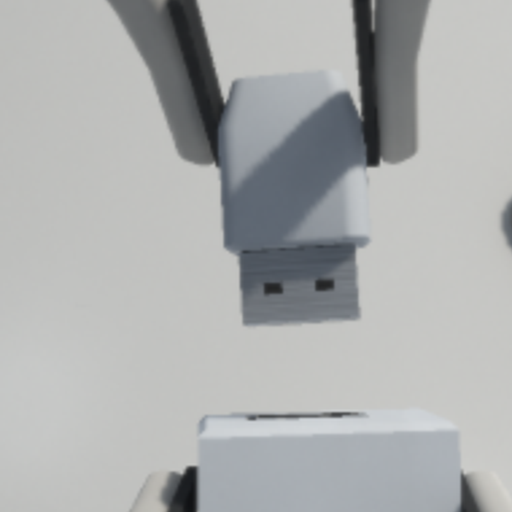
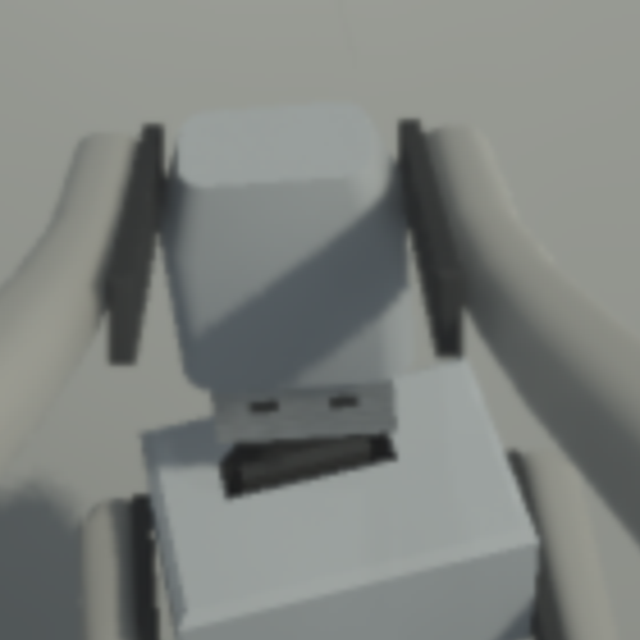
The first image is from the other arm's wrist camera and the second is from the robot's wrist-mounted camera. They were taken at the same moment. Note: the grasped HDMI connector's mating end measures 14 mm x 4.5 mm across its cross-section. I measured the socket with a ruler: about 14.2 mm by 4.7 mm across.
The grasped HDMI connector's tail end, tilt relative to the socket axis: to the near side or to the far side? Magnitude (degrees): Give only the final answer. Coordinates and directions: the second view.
far side, 2°
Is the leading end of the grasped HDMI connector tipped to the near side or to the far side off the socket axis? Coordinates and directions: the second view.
near side
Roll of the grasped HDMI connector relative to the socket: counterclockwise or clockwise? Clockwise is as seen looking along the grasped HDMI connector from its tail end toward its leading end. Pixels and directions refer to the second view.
clockwise
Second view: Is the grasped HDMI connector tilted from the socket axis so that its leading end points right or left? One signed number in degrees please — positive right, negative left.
3
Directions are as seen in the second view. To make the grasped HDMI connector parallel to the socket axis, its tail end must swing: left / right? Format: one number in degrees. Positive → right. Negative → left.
3
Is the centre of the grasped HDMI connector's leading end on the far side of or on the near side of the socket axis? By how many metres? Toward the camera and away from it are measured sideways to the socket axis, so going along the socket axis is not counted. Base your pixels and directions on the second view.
near side, 0.004 m
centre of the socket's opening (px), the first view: (305, 415)
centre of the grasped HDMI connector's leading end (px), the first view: (303, 323)
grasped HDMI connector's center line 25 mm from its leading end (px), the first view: (290, 119)
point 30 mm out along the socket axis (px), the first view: (301, 176)
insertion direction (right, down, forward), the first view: [0.02, 1.00, -0.02]
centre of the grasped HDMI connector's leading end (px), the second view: (307, 415)
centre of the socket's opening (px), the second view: (305, 452)
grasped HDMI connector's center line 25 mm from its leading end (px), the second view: (279, 190)
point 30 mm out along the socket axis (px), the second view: (292, 214)
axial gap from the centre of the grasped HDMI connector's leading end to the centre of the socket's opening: 0.012 m
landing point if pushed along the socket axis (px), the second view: (311, 499)
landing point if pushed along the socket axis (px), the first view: (305, 419)
